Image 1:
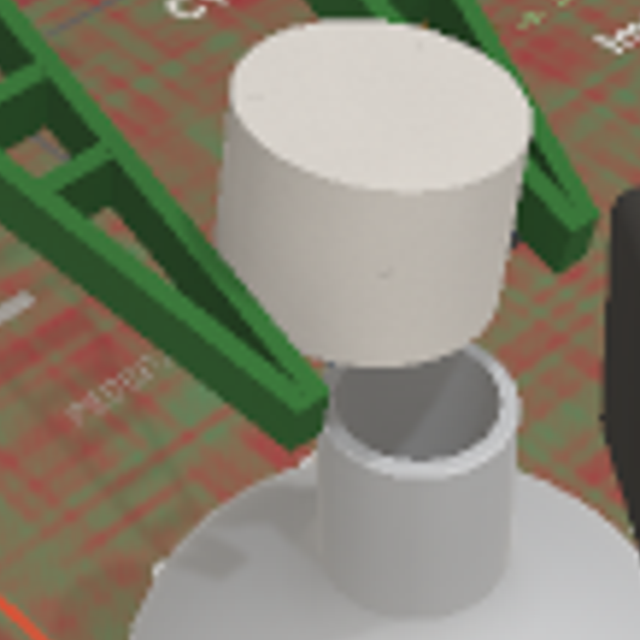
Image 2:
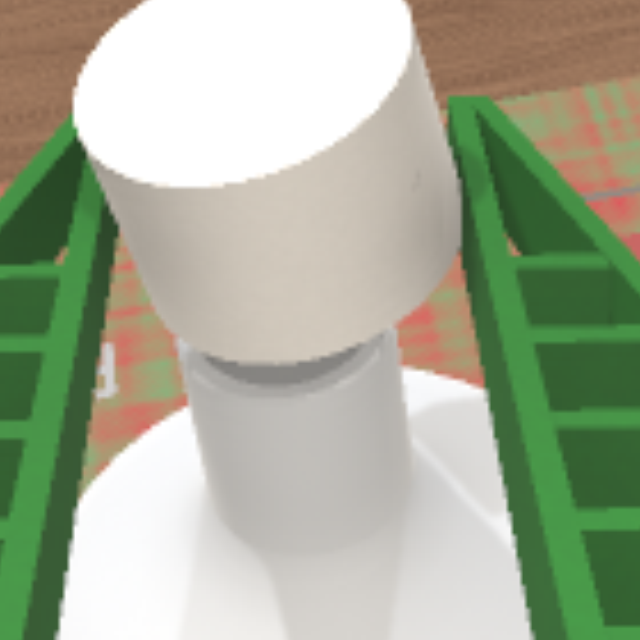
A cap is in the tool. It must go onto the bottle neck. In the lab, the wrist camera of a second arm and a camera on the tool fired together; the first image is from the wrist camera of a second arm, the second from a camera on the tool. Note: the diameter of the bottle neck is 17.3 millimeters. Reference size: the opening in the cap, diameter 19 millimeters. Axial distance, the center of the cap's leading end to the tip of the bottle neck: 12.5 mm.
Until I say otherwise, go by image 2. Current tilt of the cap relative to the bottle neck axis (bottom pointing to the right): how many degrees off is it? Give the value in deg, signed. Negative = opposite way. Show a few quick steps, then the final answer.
Bottom at (305, 240)
10 mm back along its center line: (268, 139)
If it were straight, that would be at (289, 137)
The difference has a component of 20.5 px to the left
At about 14.35 px/mm, that's 20.5 / 14.35 = 1.4 mm
Its upper end leans asin(1.4 / 10) = 8° that way, so its bottom points to the right
Answer: 8

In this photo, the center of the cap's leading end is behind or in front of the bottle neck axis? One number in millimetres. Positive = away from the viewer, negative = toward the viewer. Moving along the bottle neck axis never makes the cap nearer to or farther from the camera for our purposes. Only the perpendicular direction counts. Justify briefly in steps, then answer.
Image 2: bottom at (305, 240), bottle neck at (283, 317)
Image 1: bottom at (355, 274), bottle neck at (417, 398)
Let g be the gap along the axis, d the offset away from image 2's camera, and s the offset to the right in image 2
s ≈ 2.6 mm
In image 2 it looks 5.1 mm out along the axis: 0.7 g + 0.72 d - 0.01 s = 5.1
In image 1 it looks 9.8 mm out along the axis: 0.7 g - 0.49 d - 0.52 s = 9.8
Solving: g = 12.4 mm, d = -5.0 mm
Answer: -5.0
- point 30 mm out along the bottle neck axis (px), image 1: (425, 122)
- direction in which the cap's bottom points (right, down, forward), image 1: [-0.10, 0.84, 0.54]
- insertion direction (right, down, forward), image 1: [0.02, 0.79, 0.61]
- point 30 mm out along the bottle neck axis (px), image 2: (231, 14)
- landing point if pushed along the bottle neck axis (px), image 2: (324, 358)
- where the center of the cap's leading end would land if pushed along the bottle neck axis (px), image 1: (354, 383)

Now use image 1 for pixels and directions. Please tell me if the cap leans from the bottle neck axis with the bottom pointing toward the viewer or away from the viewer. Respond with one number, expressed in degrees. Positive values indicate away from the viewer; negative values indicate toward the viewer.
-5

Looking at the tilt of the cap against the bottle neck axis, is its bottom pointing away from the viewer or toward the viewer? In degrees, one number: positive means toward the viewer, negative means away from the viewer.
5

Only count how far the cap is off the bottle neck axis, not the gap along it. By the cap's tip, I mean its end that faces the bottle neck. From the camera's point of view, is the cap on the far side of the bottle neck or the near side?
The far side

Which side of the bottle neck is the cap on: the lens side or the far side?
the far side
